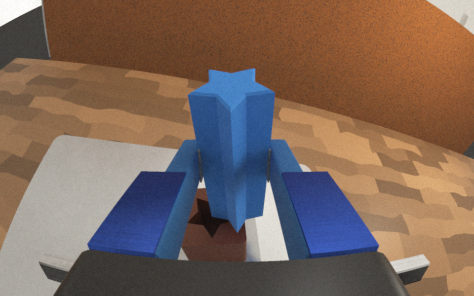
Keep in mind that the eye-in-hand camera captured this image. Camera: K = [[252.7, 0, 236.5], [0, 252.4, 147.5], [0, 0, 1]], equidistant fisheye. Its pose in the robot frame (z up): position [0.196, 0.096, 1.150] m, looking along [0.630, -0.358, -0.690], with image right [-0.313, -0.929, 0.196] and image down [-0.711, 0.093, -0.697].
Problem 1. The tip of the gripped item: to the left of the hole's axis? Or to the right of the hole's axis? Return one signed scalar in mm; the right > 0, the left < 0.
23
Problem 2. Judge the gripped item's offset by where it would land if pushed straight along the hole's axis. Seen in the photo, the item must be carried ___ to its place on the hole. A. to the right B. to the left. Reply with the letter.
B
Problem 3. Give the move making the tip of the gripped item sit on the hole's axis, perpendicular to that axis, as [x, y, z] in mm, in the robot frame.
[5.7, 21.6, -5.1]
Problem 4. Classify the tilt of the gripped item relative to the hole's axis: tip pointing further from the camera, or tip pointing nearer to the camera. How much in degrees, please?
0 degrees
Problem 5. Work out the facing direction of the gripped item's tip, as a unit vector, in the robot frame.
[-0.05, -0.22, -0.98]
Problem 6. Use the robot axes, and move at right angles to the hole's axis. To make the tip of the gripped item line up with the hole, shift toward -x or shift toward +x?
+x
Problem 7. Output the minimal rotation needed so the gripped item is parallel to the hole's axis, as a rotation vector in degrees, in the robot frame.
[0, 0, 0]
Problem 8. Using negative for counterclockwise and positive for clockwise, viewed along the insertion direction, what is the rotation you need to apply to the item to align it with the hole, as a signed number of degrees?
-5°
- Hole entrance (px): [211, 214]
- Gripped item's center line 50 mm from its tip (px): [235, 174]
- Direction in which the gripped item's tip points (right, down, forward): [0.03, 0.70, 0.72]
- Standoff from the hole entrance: 5 mm
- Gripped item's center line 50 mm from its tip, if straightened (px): [235, 174]
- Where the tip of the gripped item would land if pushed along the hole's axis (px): [237, 212]
